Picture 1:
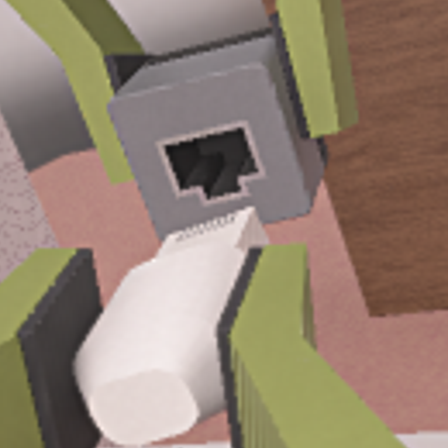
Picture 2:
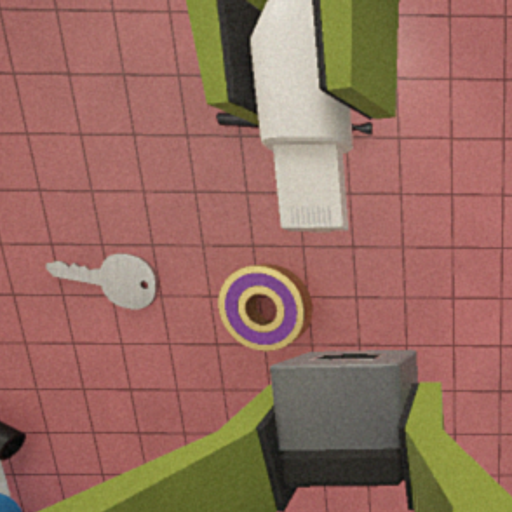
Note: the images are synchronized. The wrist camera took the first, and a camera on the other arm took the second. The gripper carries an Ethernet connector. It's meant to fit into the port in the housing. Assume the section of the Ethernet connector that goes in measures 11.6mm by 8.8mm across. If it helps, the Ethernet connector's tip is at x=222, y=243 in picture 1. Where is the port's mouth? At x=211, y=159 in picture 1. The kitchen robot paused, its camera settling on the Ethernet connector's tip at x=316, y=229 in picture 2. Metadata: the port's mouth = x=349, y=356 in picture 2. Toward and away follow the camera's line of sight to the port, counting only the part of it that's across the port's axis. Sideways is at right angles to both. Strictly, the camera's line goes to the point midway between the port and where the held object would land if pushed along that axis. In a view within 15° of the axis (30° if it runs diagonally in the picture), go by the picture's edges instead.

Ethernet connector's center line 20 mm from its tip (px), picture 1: x=186, y=317
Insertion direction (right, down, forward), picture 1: [0.02, -0.46, 0.89]
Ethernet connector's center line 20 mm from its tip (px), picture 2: x=306, y=119
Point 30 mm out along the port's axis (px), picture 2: x=336, y=199
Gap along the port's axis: 24.9 mm
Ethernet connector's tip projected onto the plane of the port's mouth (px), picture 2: x=327, y=355
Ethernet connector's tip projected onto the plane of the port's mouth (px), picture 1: x=255, y=172

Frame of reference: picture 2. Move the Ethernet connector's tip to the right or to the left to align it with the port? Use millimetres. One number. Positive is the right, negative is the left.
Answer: +4.3

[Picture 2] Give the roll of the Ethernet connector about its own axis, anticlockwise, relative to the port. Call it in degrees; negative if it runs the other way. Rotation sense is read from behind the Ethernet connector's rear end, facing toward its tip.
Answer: +6

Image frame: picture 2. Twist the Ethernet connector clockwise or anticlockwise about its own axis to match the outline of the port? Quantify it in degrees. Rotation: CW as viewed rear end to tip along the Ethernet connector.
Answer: 6° clockwise

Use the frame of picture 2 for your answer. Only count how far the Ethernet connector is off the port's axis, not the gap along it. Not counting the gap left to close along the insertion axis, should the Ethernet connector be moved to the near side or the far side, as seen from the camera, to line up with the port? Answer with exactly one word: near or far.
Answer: near

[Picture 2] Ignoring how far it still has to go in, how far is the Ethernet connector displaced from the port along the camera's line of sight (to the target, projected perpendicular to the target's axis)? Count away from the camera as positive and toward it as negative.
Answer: +5.0 mm

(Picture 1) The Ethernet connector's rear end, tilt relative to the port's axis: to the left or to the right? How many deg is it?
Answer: 0°
